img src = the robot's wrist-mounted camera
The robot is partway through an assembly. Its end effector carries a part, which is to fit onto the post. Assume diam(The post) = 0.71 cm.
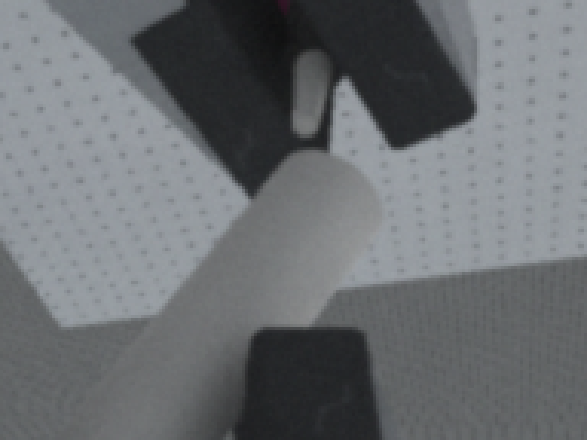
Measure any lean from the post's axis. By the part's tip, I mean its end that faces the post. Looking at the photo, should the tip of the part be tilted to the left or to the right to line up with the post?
To the left.
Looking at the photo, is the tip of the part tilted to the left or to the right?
To the right.
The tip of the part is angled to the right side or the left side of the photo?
It is angled to the right side.
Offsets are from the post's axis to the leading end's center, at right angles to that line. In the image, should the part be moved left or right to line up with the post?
Left
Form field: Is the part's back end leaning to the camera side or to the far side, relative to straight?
The back end leans 7° to the far side.
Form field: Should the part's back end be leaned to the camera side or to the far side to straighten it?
The back end should be leaned 7° to the camera side.
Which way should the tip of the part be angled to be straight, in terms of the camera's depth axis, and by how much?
Away from the camera, 7°
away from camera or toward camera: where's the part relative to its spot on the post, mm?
away from camera, 4 mm
